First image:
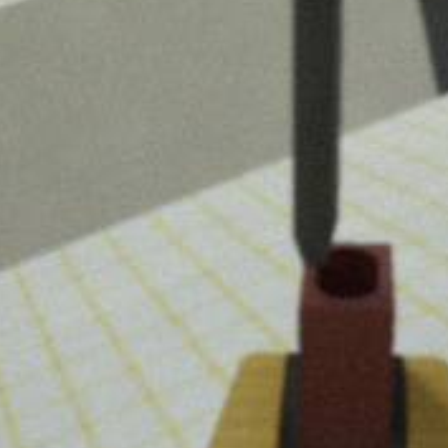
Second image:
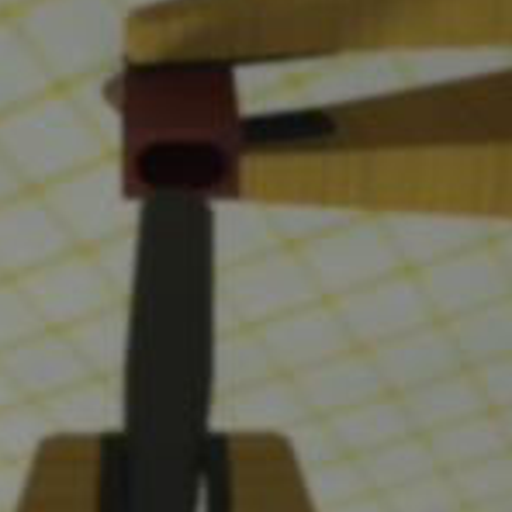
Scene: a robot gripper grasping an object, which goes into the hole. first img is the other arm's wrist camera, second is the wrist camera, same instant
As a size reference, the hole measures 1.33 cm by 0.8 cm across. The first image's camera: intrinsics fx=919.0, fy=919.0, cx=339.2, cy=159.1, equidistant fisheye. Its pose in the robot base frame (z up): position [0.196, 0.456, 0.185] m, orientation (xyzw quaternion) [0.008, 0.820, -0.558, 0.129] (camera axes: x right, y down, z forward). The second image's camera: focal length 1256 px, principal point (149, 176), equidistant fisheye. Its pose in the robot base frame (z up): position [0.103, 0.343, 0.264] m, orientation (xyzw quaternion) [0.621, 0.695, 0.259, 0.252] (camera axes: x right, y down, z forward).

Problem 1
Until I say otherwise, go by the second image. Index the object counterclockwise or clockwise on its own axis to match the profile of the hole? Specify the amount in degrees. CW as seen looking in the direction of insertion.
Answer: 6° counterclockwise

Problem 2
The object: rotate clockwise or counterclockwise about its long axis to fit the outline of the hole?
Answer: Counterclockwise

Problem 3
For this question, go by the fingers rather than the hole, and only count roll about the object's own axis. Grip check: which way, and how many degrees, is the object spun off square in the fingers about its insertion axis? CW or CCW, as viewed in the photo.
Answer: CW 6°

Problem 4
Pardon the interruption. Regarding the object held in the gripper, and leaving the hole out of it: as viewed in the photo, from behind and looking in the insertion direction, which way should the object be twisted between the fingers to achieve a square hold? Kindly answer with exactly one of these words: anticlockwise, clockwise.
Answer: anticlockwise

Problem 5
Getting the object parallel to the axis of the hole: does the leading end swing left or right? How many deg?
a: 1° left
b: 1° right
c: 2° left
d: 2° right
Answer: c

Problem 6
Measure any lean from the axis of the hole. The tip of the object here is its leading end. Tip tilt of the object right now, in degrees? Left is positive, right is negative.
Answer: -2°

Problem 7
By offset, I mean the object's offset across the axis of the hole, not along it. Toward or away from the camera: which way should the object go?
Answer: Toward the camera
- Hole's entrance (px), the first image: (347, 271)
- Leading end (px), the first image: (315, 255)
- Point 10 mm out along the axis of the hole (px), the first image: (349, 199)
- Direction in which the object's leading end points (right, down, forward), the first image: [-0.02, 0.94, 0.35]
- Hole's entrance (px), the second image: (181, 165)
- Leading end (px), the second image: (177, 197)
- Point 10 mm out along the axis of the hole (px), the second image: (182, 200)
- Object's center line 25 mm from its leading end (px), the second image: (172, 296)
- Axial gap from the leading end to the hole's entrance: 2 mm
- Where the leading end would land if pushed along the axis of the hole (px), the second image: (177, 191)
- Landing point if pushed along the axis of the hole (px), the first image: (315, 268)

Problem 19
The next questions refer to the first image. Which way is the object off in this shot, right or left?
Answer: It's off to the left.

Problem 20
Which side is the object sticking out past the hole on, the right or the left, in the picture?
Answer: left
